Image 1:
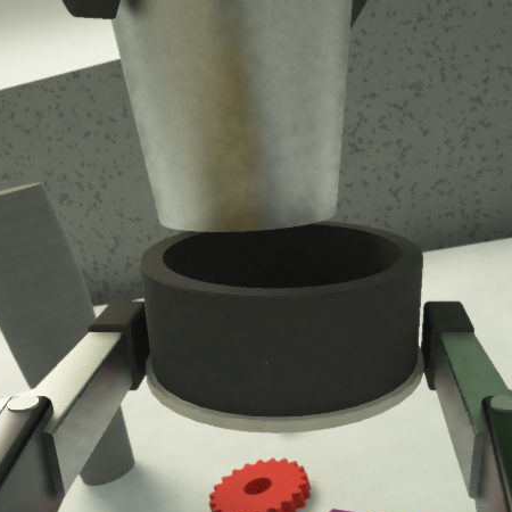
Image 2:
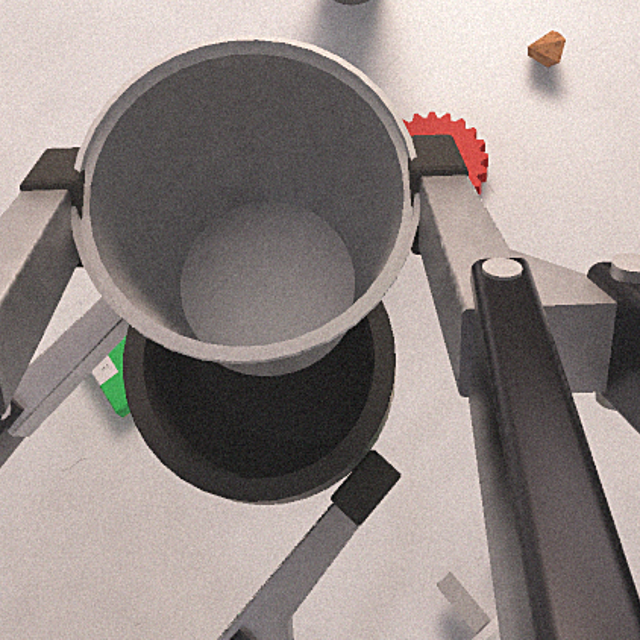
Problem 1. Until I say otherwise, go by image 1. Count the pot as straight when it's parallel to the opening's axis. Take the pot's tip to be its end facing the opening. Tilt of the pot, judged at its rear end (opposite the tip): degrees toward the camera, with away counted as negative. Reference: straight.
-4°

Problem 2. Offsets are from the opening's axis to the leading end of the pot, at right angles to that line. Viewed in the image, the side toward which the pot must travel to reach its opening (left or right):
Right

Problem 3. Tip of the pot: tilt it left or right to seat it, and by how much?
Left by 2°

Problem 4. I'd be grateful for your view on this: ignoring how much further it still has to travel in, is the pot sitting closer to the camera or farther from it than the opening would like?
farther
